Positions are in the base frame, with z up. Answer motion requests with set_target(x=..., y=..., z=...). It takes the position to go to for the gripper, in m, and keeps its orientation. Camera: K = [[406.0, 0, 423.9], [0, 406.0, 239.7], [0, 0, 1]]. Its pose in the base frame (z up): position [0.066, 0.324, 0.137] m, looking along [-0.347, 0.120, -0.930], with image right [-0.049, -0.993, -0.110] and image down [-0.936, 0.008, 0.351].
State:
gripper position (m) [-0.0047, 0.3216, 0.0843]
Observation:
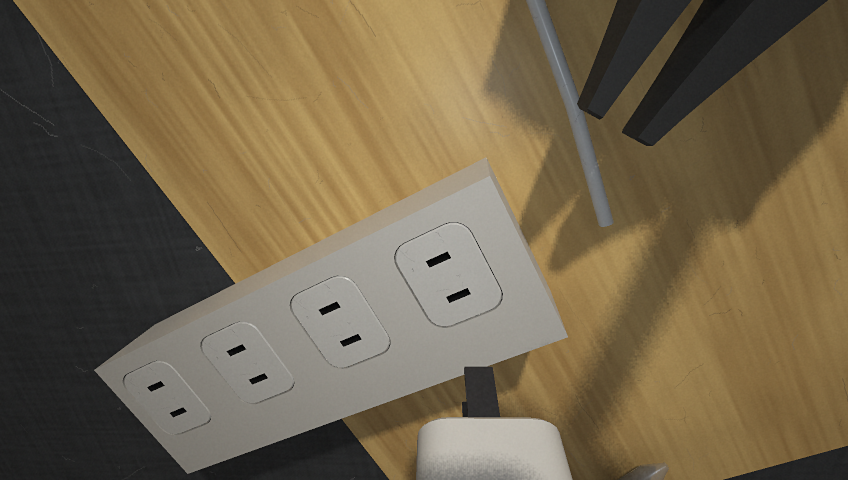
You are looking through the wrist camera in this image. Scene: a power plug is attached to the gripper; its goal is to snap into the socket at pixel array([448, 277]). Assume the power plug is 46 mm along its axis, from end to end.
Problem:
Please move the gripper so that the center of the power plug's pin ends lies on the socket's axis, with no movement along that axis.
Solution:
set_target(x=0.0092, y=0.3293, z=0.0843)
